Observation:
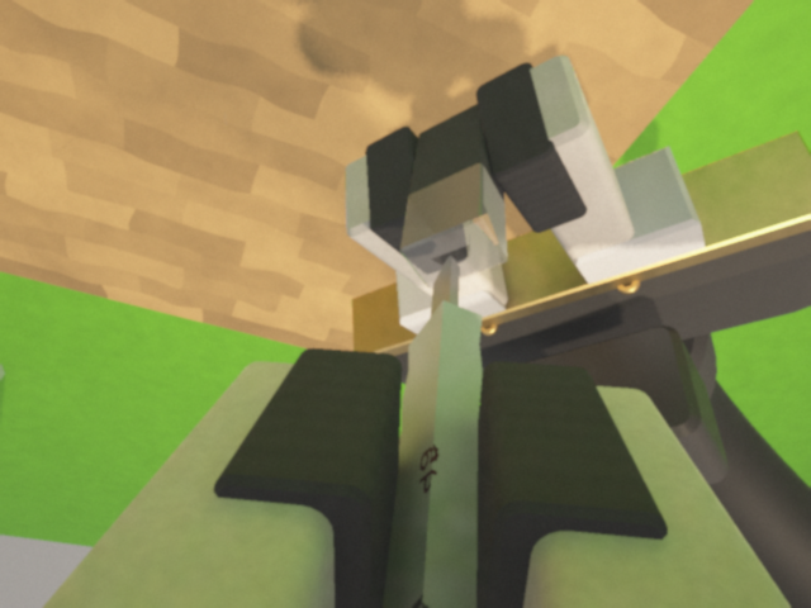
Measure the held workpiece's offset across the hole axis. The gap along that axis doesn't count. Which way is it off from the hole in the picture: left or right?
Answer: Left
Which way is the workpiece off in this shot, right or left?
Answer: It's off to the left.
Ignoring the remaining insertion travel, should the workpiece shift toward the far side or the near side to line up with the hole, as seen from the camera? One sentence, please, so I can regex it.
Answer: It should shift toward the far side.
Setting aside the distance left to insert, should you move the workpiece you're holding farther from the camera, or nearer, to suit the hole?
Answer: Farther
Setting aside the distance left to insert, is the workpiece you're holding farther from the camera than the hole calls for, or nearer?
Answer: Nearer
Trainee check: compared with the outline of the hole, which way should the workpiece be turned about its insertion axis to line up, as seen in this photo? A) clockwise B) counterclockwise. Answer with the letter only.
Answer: A
